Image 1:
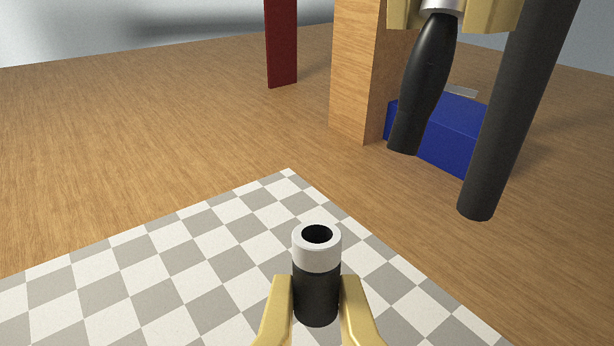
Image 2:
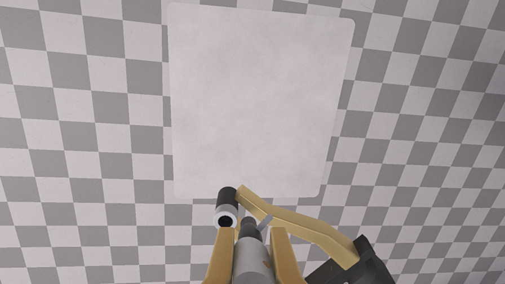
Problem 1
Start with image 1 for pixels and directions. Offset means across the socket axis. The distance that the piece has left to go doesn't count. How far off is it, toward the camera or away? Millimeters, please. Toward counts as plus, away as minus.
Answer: -5 mm
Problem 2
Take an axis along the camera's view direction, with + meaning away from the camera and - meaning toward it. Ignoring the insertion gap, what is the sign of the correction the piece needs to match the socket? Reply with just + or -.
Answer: -
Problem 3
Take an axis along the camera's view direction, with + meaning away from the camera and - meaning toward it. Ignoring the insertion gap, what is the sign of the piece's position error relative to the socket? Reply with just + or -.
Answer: +
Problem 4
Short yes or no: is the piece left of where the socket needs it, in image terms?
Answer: No
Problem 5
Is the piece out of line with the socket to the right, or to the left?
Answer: right
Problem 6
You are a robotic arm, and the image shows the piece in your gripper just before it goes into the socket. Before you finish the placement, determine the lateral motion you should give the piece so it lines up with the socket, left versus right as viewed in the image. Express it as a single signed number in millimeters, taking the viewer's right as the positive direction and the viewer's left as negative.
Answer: -21 mm
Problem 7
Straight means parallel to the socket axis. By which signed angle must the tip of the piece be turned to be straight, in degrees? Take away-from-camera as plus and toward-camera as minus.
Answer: +13°
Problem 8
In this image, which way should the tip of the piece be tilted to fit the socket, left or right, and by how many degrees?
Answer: Right, 12 degrees
